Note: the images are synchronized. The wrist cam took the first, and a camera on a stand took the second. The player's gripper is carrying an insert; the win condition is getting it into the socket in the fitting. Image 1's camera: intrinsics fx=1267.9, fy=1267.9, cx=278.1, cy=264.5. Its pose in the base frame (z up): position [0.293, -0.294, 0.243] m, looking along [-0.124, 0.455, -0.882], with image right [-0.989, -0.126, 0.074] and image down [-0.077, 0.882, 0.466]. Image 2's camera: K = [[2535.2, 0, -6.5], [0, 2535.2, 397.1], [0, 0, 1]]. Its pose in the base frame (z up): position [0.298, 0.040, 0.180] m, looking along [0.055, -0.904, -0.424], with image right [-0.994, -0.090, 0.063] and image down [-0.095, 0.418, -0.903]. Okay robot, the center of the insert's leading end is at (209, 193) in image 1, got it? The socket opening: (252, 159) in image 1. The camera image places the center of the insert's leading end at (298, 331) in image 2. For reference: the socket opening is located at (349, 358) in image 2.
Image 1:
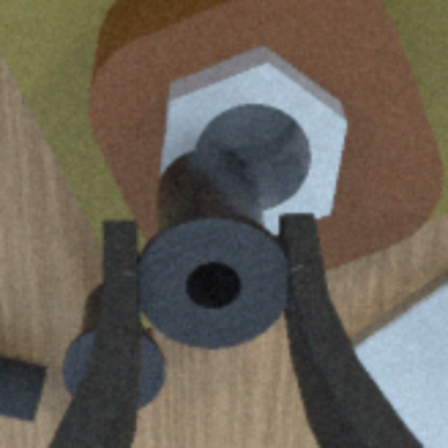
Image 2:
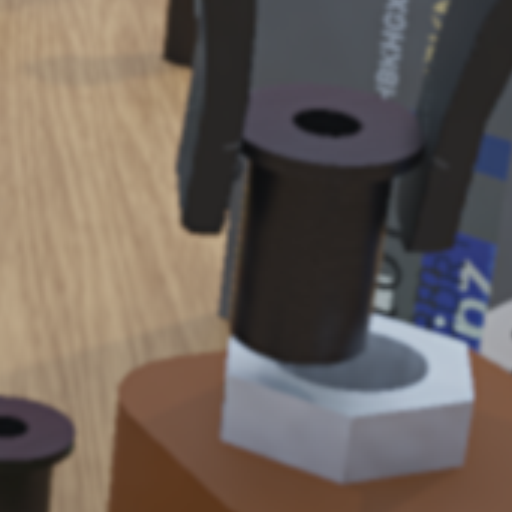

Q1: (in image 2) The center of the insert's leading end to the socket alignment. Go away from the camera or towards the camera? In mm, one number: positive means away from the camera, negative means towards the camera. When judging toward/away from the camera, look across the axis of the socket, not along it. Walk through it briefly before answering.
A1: Image 2: tip at (298, 331), socket at (349, 358)
Image 1: tip at (209, 193), socket at (252, 159)
Let g be the gap along the axis, d the offset away from image 2's camera, and s the offset to the right in image 2
s ≈ -5.9 mm
In image 2 it looks 2.2 mm out along the axis: 0.92 g + 0.4 d = 2.2
In image 1 it looks 4.2 mm out along the axis: 0.39 g - 0.87 d + 0.3 s = 4.2
Solving: g = 4.5 mm, d = -4.8 mm
=> 4.8

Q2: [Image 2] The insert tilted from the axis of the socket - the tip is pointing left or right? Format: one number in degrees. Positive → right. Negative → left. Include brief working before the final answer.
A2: Tip at (298, 331)
20 mm back along its center line: (321, 164)
If it were straight, that would be at (319, 158)
The difference has a component of 2.5 px right
At about 9.55 px/mm, that's 2.5 / 9.55 = 0.3 mm
Its tail end leans asin(0.3 / 20) = 1° that way, so its tip points left
=> -1

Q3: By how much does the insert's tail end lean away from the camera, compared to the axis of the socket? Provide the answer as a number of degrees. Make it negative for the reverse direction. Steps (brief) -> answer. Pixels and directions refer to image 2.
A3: If it were straight, the insert would be seen about 67° from end-on
It's seen about 62° from end-on
Its tail end leans 67 - 62 = 5° towards the camera, so its tip points away from the camera
=> -5
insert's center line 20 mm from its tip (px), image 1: (212, 266)
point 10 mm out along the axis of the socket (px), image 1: (256, 186)
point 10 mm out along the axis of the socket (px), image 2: (360, 275)
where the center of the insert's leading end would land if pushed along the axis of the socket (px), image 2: (293, 369)
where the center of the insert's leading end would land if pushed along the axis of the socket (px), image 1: (208, 181)

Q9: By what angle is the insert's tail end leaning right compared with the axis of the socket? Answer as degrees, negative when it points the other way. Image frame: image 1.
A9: -1

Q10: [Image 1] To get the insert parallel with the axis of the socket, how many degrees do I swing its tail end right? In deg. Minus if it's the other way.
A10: 1
